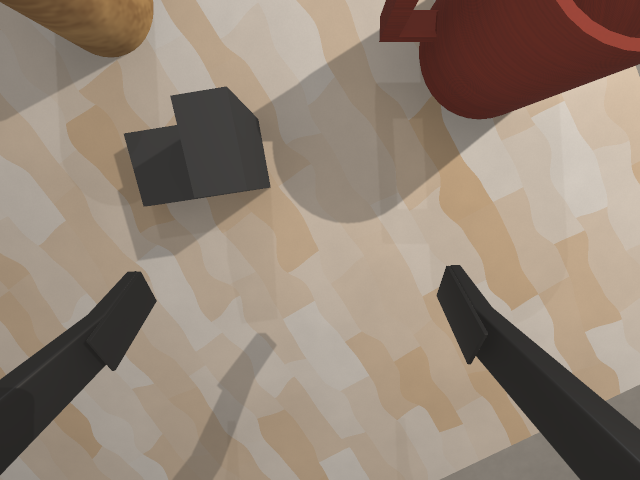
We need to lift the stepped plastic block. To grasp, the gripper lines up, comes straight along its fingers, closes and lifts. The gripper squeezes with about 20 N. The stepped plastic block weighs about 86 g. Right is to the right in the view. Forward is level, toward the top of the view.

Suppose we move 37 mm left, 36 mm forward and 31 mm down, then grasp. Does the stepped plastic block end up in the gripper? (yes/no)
yes

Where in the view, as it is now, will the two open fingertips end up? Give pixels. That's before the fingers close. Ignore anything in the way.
[98, 187] and [337, 182]

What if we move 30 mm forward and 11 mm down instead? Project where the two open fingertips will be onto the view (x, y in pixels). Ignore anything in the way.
[156, 203] and [436, 197]

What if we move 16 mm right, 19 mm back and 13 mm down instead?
[209, 318] and [461, 313]
